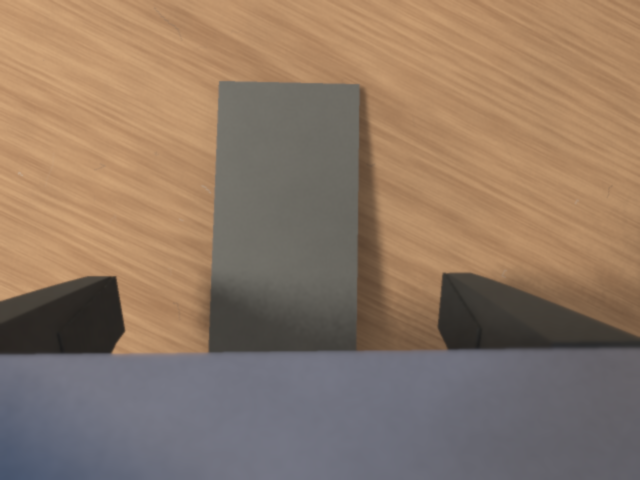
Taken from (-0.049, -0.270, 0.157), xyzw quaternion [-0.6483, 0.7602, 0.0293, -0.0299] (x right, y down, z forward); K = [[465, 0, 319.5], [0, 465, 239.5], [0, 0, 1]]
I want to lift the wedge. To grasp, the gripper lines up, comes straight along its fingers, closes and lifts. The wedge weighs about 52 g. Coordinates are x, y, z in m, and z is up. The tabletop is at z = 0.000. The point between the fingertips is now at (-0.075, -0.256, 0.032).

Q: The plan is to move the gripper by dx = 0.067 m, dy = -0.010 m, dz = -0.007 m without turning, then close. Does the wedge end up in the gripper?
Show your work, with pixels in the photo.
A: Open fingertips: (121, 55) and (437, 53)
Their height above the table: 0.026 m
Way in: clear.
Between the pads: nothing. They close 0.021 m short of it.
Answer: No
